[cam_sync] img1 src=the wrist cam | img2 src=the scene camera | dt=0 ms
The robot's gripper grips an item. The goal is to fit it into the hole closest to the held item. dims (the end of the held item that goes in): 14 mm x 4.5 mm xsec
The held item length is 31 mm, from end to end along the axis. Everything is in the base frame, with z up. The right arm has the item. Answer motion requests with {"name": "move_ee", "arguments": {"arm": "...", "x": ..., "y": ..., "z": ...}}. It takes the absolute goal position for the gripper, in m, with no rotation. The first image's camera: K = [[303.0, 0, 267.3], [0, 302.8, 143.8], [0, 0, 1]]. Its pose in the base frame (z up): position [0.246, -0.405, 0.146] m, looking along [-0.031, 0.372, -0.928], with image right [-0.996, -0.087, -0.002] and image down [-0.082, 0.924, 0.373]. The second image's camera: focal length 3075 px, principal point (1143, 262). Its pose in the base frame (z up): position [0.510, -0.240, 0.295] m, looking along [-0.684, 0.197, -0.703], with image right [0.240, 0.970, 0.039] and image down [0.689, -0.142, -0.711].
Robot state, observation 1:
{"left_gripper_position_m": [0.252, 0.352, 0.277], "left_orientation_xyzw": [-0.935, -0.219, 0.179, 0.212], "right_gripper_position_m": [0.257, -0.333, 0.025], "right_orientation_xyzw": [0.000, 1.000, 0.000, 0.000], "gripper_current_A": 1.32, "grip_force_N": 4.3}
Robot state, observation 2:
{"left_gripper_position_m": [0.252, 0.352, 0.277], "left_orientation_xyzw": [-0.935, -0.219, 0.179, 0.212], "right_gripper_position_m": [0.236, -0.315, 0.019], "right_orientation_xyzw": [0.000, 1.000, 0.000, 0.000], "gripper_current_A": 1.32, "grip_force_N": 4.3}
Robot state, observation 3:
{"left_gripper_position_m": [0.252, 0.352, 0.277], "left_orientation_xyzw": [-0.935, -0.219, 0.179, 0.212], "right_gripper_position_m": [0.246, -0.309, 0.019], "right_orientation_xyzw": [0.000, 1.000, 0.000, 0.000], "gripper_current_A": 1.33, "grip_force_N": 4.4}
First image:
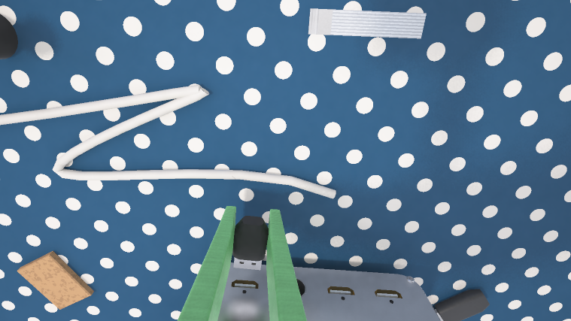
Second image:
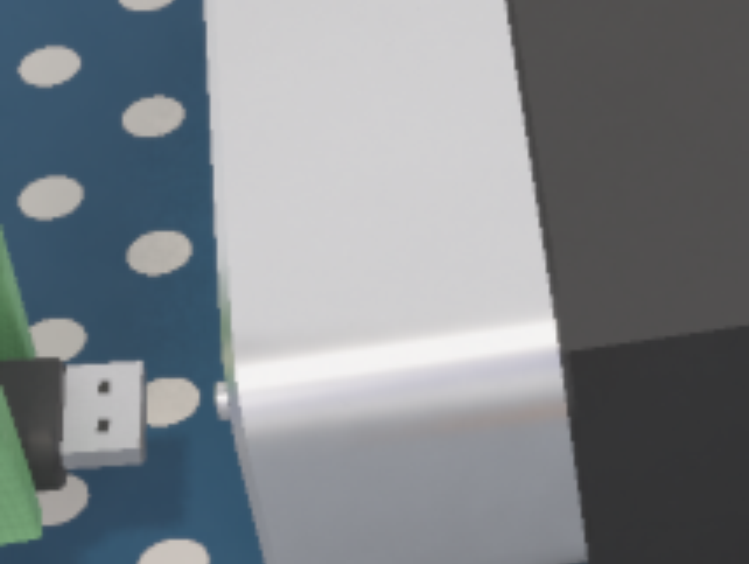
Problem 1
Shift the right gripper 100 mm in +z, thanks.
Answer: {"name": "move_ee", "arguments": {"arm": "right", "x": 0.246, "y": -0.309, "z": 0.119}}
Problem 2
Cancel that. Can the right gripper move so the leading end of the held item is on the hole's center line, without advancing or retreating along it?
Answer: {"name": "move_ee", "arguments": {"arm": "right", "x": 0.246, "y": -0.309, "z": 0.019}}
